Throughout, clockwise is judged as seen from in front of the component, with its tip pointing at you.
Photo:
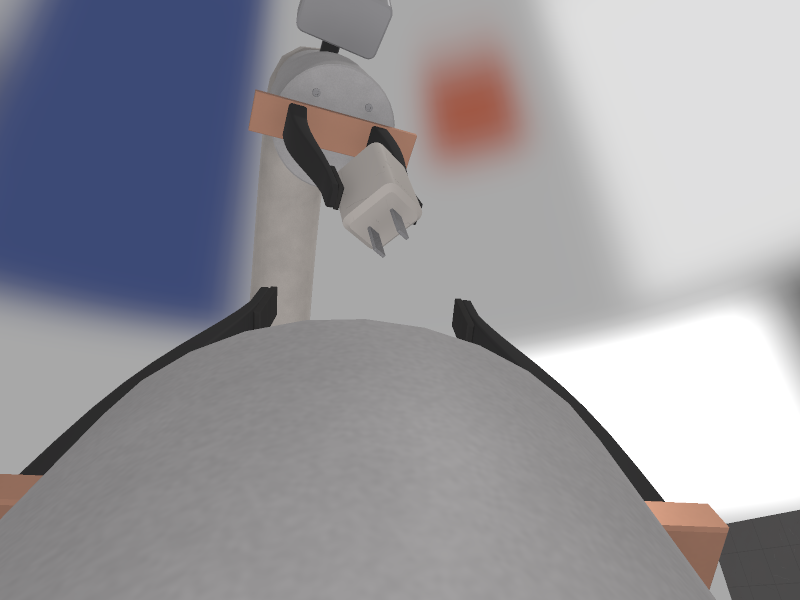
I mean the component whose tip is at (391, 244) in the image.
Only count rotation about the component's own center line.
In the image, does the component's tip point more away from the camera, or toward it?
Toward
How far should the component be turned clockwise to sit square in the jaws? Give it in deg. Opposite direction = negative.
-31
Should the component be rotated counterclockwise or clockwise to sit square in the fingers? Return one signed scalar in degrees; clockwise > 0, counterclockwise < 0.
-31
